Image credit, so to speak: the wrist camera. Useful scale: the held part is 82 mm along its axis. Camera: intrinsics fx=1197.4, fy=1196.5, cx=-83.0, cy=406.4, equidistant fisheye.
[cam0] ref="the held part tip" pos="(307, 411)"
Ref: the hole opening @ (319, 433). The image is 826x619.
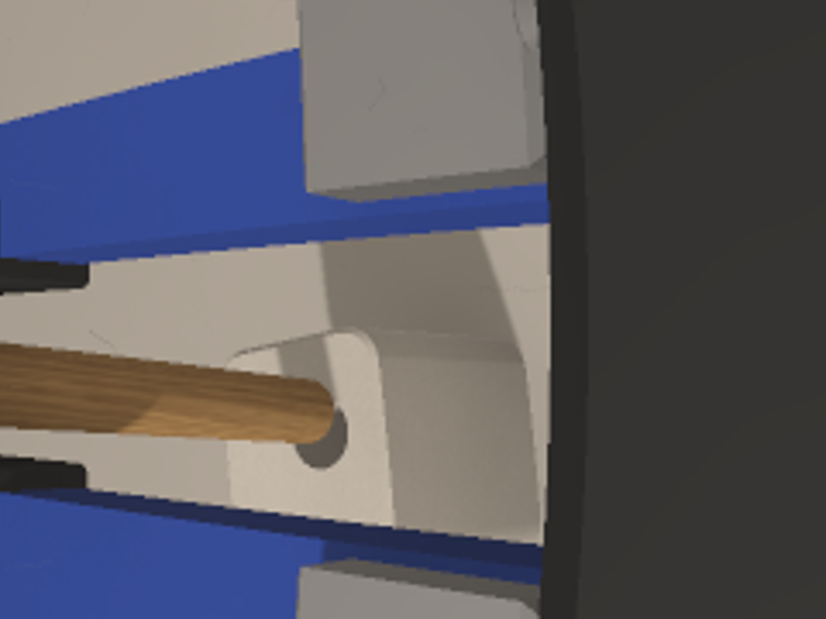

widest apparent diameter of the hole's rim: 72 px
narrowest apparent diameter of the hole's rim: 55 px
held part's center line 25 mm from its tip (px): (197, 402)
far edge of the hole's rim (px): (292, 433)
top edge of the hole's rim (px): (319, 397)
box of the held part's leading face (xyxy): [281, 379, 334, 443]
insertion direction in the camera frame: [0.85, 0.00, 0.53]
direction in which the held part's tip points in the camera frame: [0.79, 0.05, 0.61]
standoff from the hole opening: 1.7 mm
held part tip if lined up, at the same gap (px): (312, 433)
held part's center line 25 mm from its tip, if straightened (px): (182, 413)
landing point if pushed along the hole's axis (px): (314, 411)

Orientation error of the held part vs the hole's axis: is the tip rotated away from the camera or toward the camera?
away

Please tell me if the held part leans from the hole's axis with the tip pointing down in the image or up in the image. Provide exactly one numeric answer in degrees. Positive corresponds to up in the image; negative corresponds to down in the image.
-3

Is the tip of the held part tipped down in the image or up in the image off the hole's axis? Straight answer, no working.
down

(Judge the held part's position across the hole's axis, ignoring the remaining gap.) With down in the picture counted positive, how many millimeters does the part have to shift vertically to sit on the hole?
3.1 mm

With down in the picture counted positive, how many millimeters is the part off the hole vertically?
-3.1 mm

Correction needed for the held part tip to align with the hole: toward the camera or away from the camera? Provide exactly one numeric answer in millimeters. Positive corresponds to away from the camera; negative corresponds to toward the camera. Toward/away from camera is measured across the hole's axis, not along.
-0.8
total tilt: 7°
